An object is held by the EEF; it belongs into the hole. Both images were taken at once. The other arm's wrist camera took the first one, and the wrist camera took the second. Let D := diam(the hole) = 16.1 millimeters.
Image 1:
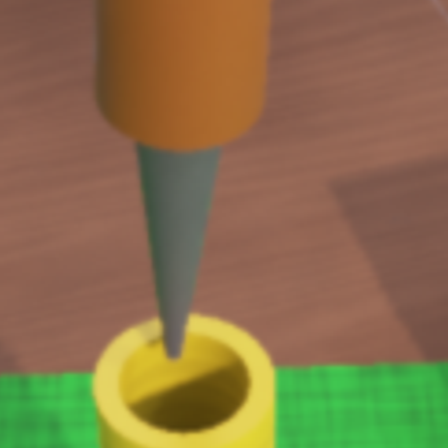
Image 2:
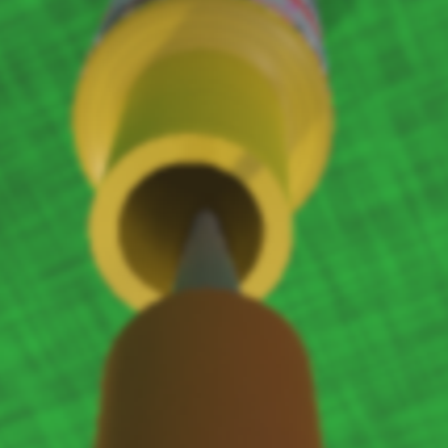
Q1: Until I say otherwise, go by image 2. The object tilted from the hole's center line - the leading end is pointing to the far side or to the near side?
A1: near side

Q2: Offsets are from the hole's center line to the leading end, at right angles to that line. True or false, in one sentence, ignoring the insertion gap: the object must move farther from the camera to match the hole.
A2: True, it must move farther from the camera.

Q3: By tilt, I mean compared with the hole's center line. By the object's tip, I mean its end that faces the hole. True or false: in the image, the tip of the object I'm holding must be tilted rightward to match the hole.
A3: True

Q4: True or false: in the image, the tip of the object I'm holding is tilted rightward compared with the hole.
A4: False
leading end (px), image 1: (173, 353)
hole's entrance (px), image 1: (184, 382)
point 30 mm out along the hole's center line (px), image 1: (179, 198)
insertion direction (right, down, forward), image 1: [-0.03, 0.57, 0.82]
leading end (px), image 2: (205, 221)
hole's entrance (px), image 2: (191, 232)
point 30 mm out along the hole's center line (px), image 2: (179, 340)
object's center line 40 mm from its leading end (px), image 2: (207, 387)
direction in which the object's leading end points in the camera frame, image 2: [-0.04, -0.44, 0.90]
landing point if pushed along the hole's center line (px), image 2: (206, 213)
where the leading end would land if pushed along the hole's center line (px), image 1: (173, 367)
